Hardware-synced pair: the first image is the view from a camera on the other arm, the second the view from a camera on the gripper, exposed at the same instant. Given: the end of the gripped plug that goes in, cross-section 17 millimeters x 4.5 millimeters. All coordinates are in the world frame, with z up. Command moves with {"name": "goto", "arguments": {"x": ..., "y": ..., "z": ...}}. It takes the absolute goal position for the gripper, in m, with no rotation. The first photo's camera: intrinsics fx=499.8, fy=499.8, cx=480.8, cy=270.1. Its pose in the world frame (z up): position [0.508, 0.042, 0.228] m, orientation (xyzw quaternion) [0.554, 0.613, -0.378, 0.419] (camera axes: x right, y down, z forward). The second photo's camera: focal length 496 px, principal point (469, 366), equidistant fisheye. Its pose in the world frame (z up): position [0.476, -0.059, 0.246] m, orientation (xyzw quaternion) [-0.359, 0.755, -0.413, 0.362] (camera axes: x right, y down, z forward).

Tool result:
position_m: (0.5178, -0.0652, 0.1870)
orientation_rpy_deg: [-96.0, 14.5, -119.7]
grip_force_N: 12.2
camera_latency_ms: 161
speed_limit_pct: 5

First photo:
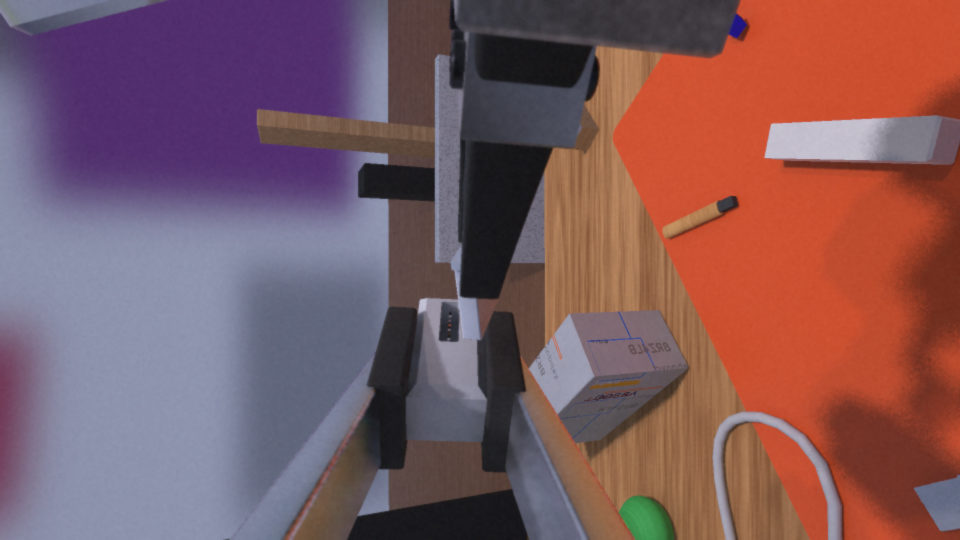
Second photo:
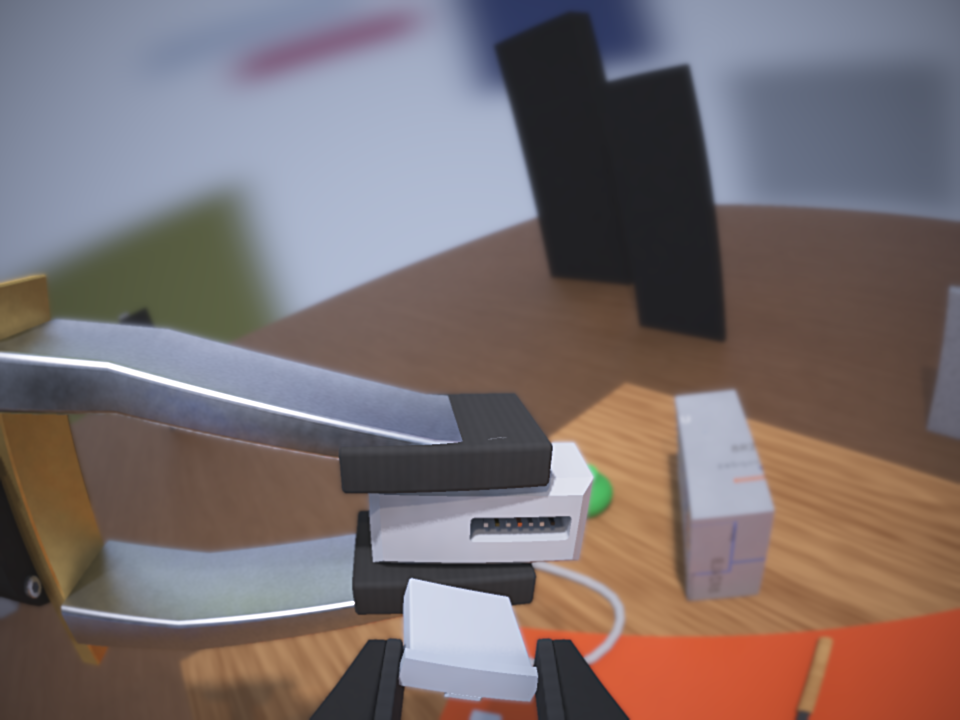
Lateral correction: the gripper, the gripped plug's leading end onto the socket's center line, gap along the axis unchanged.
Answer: {"name": "goto", "arguments": {"x": 0.5127, "y": -0.0772, "z": 0.1910}}
